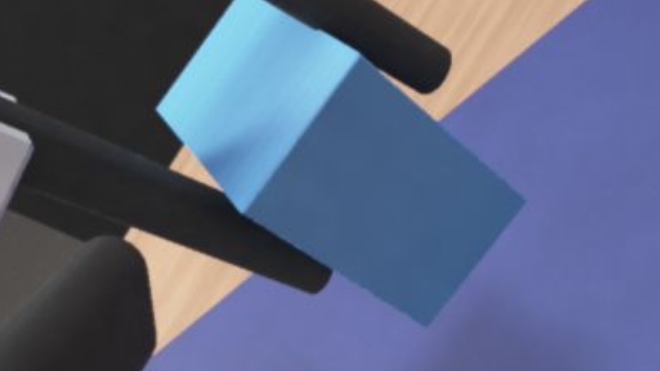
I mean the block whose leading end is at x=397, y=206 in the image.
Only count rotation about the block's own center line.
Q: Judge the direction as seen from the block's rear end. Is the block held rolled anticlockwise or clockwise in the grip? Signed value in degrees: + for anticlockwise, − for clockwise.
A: 8.7
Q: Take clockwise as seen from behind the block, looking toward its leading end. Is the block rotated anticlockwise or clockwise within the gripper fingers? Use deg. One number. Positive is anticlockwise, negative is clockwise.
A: 8.7
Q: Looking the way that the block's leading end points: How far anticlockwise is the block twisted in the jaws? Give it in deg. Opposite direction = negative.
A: 8.7
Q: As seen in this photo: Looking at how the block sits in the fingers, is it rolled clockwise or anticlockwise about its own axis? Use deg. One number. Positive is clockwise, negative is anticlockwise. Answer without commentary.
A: 8.7
